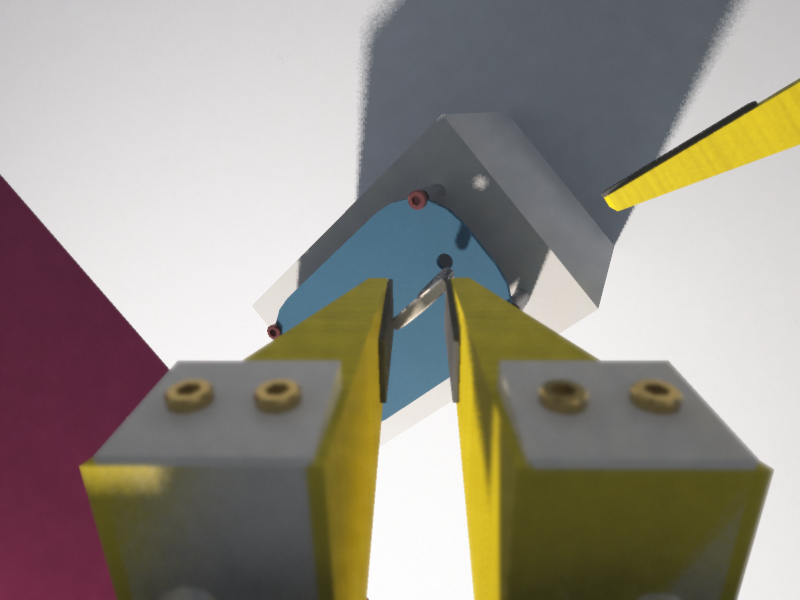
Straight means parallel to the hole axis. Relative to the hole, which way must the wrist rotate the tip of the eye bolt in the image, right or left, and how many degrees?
Right, 5 degrees
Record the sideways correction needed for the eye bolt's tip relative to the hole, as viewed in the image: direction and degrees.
Right, 5°
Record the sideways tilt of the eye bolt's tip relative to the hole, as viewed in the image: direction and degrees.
Left, 5°
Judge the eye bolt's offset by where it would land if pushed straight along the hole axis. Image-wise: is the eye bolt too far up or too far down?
Too far down
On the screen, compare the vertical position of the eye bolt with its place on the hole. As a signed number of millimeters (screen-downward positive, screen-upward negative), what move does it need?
-2.0 mm
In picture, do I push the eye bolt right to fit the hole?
No
